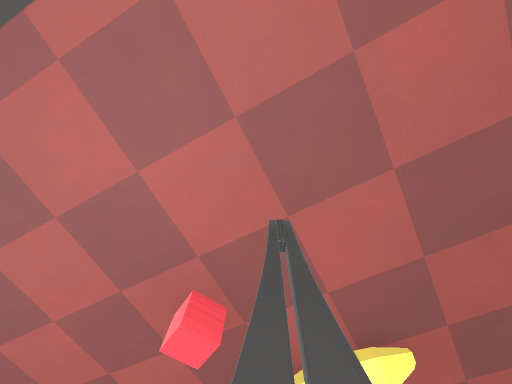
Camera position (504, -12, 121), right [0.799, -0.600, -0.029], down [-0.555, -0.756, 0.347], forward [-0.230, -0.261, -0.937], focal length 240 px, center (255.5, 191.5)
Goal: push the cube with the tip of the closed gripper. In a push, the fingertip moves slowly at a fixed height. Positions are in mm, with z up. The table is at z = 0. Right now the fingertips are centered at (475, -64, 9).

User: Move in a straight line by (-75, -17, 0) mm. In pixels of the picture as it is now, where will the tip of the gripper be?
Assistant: (193, 308)

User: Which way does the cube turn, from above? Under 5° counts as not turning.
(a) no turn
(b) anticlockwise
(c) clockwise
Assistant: b
